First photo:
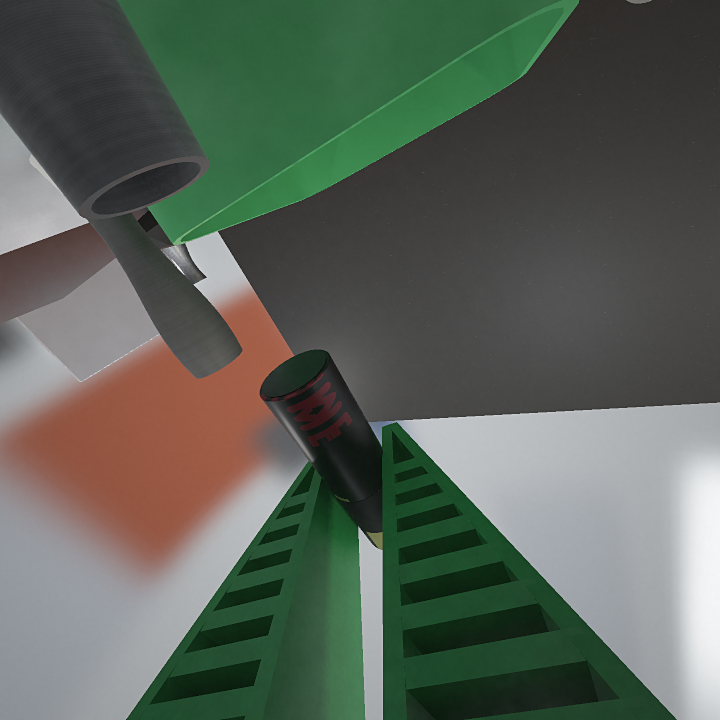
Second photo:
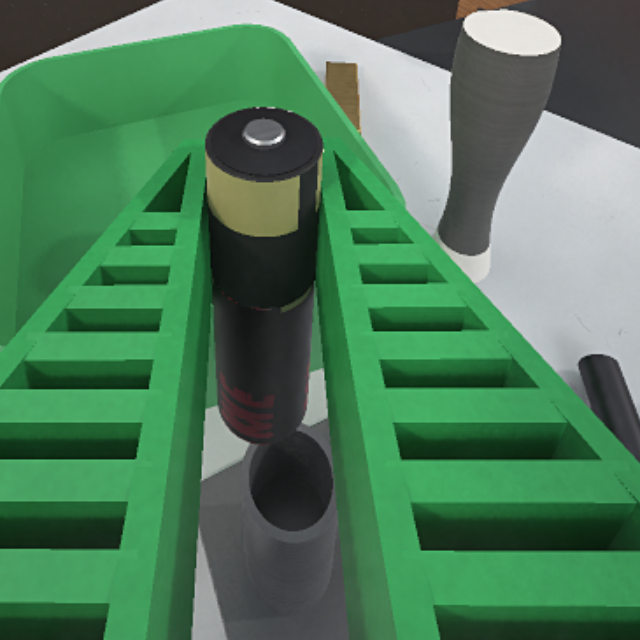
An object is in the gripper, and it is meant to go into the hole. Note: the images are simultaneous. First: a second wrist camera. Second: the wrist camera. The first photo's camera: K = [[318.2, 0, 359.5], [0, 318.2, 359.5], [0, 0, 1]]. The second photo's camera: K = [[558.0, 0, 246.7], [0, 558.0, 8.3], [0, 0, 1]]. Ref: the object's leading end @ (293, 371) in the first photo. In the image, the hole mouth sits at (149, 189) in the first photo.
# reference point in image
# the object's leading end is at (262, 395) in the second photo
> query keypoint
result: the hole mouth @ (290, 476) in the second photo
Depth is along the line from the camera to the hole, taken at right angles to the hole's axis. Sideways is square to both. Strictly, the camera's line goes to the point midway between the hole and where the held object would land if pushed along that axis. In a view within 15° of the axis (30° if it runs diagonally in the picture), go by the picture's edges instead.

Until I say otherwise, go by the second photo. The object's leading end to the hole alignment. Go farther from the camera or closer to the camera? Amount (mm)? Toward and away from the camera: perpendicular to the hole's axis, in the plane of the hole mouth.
Farther, 3.1 mm
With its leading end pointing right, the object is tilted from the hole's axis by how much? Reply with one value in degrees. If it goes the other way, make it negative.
-0.7
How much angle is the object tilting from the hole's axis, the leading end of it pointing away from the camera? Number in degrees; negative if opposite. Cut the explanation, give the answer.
-3.9
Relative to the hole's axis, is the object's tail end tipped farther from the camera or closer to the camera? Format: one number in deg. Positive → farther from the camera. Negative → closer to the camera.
3.9
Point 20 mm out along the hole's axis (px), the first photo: (230, 309)
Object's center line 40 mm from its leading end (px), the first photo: (377, 499)
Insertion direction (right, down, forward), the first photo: [-0.42, -0.81, -0.42]
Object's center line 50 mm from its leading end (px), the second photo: (263, 138)
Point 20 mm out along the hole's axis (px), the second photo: (292, 421)
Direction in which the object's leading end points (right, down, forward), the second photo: [0.01, 0.91, 0.42]
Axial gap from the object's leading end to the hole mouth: 34.1 mm
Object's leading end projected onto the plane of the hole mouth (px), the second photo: (264, 495)
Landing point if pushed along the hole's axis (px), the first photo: (166, 171)
